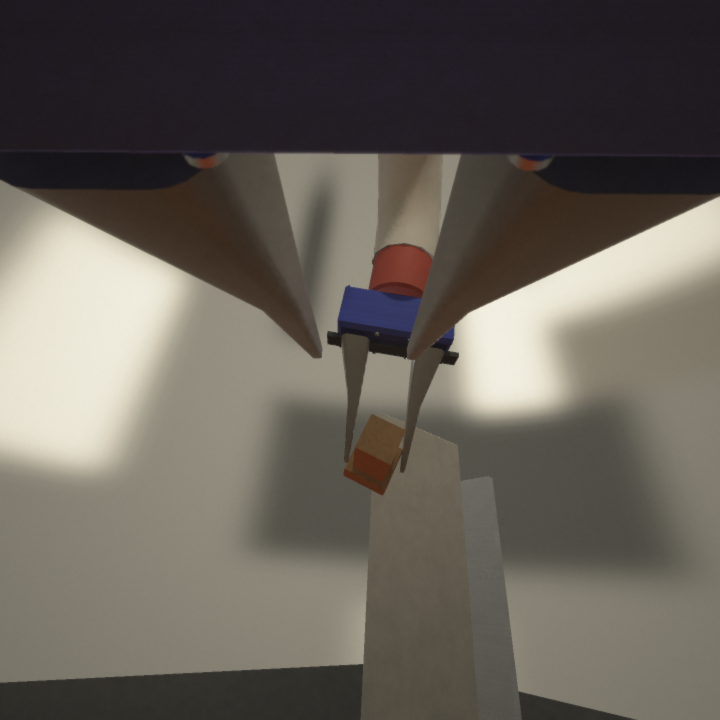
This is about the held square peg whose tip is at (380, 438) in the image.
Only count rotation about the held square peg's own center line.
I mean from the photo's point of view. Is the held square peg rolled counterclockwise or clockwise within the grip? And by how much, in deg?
17° clockwise
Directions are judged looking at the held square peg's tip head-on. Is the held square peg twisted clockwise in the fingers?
Yes
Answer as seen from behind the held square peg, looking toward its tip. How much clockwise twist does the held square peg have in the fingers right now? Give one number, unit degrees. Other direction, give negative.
-17
